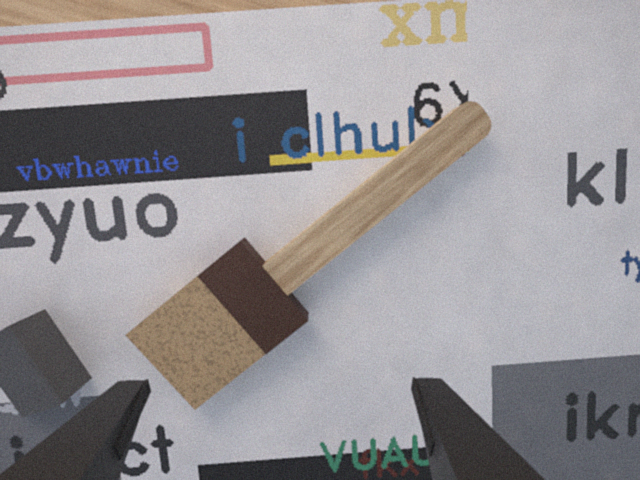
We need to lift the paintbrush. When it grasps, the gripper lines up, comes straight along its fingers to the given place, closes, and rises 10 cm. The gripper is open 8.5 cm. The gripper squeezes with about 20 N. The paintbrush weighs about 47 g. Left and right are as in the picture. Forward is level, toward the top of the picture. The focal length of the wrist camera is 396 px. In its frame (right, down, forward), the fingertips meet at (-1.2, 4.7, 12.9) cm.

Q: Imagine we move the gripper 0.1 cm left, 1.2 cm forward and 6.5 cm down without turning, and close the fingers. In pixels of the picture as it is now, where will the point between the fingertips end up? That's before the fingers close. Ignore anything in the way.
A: (289, 295)

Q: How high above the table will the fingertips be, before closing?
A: 0.5 cm

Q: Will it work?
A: No

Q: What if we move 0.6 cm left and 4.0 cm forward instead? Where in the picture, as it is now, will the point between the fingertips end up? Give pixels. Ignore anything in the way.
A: (262, 262)

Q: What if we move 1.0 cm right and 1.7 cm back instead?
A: (313, 432)

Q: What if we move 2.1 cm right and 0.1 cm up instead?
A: (346, 384)

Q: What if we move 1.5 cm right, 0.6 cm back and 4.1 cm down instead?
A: (324, 349)

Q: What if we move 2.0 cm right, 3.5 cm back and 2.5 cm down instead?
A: (338, 434)

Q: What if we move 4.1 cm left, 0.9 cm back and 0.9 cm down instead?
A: (165, 397)

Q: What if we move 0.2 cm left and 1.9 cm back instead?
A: (275, 436)
